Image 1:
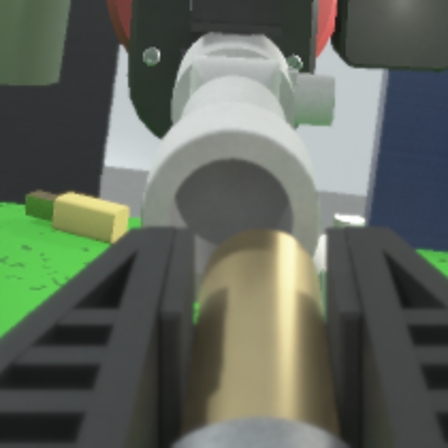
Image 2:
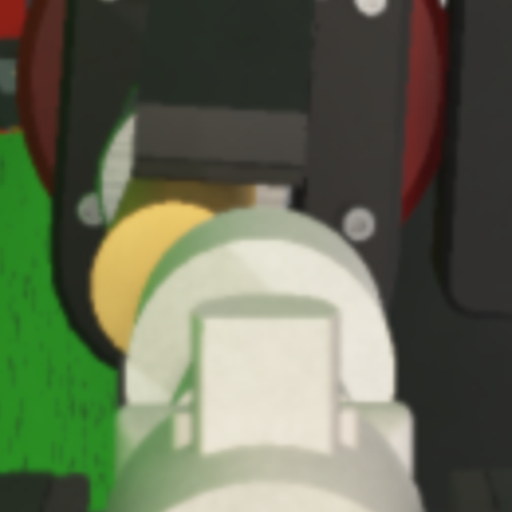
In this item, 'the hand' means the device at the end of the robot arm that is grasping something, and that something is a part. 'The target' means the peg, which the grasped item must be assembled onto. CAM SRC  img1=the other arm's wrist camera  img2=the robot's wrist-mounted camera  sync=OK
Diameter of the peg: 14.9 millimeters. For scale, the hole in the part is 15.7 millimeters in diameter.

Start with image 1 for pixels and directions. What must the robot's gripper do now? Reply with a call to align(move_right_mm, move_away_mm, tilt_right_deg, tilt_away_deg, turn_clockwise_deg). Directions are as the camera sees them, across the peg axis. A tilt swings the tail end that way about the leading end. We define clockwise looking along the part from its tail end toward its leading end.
align(4.0, 8.1, 1, 1, 0)

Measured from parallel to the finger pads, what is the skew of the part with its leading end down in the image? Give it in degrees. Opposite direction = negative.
0.6
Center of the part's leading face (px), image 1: x=231, y=220
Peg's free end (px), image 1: x=260, y=288
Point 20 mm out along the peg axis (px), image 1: x=260, y=236
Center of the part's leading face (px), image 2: x=259, y=332
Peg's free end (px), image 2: x=172, y=285
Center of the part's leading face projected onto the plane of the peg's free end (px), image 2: x=259, y=330
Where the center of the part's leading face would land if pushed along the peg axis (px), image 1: x=230, y=222

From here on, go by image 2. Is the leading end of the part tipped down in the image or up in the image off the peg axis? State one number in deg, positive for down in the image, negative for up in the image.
-1.0

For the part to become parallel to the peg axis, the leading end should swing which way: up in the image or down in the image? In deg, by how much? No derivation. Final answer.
Down, 1.0 deg

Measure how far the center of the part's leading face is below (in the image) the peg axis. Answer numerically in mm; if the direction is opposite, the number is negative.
4.2

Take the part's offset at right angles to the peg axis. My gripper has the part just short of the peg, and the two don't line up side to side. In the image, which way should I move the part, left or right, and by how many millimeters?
Left, 8.0 mm

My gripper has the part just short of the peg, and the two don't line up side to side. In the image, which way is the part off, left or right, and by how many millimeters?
Right, 8.0 mm
